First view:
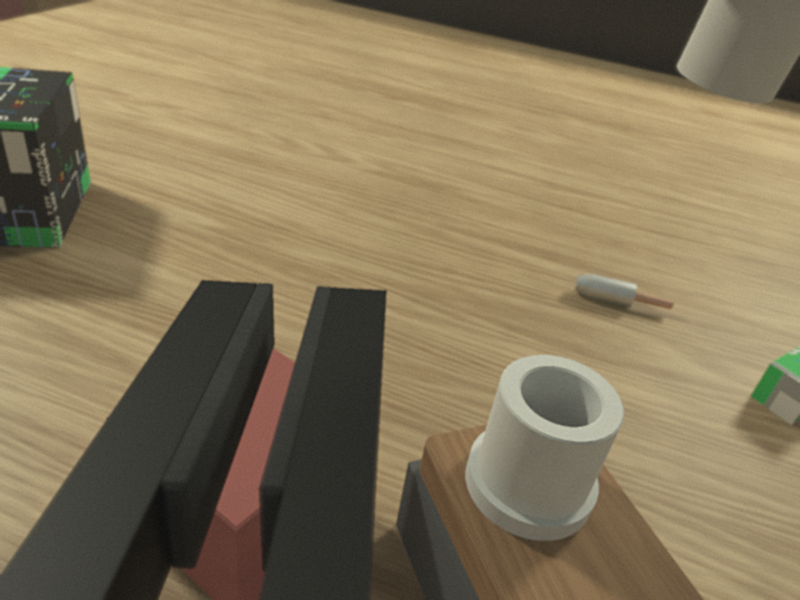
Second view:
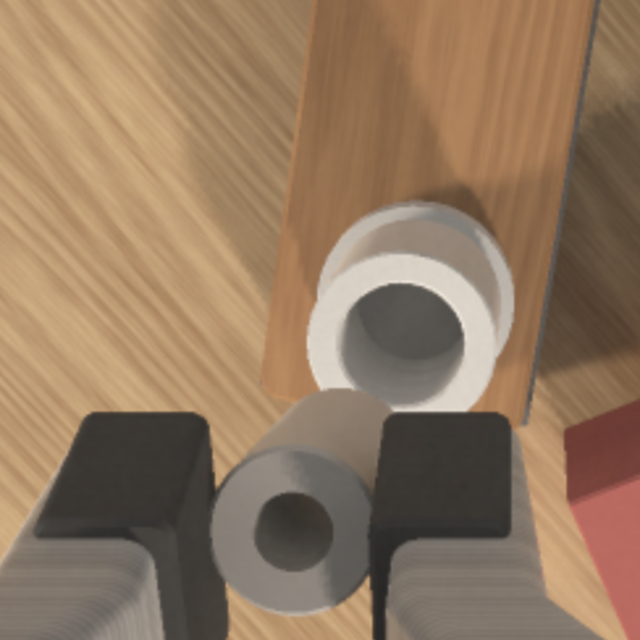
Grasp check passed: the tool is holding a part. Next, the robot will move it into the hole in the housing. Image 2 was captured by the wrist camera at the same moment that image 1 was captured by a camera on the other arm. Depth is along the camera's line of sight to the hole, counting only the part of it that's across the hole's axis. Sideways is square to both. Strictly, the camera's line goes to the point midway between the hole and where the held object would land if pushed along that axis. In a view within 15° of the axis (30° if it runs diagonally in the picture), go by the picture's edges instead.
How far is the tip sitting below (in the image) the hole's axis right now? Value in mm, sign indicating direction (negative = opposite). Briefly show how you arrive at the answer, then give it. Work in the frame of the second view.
Tip at (340,460), hole at (401,344)
Gap along the axis ≈ 70.5 mm
Pushed straight in, it lands at (402,293)
Its miss has a component of 51.0 px toward the top of the picture
Scale that way ≈ 6.9 px/mm
Offset = 51.0 / 6.9 = 7.4 mm
=> -7.4

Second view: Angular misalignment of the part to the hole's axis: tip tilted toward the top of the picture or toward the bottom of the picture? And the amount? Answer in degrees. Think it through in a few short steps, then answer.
Tip at (340,460)
20 mm back along its center line: (304,515)
If it were straight, that would be at (311,539)
The difference has a component of 24.1 px toward the top of the picture
At about 11.37 px/mm, that's 24.1 / 11.37 = 2.1 mm
Its tail end leans asin(2.1 / 20) = 6° that way, so its tip points toward the bottom of the picture
=> down, 6 degrees

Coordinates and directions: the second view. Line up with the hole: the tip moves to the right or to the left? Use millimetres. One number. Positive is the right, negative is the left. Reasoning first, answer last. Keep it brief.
Tip at (340,460), hole at (401,344)
Gap along the axis ≈ 70.5 mm
Pushed straight in, it lands at (402,293)
Its miss has a component of 1.5 px to the right
Scale that way ≈ 7.09 px/mm
Offset = 1.5 / 7.09 = 0.2 mm
=> -0.2
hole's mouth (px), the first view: (561,395)
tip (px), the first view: (724,81)
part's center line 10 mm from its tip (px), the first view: (762,10)
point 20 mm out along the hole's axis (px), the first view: (588,322)
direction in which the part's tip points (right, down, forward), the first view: [-0.20, 0.74, 0.64]
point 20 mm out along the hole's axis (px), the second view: (388,385)
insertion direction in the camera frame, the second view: [0.01, -0.18, 0.98]
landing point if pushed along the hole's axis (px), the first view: (584,418)

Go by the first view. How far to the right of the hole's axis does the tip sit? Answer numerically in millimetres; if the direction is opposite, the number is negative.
6.0

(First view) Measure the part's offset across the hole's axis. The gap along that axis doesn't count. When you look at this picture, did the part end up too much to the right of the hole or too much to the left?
right

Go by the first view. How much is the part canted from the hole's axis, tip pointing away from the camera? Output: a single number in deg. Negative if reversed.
2

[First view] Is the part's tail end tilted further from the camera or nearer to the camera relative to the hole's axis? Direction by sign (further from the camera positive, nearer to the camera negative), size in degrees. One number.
-2
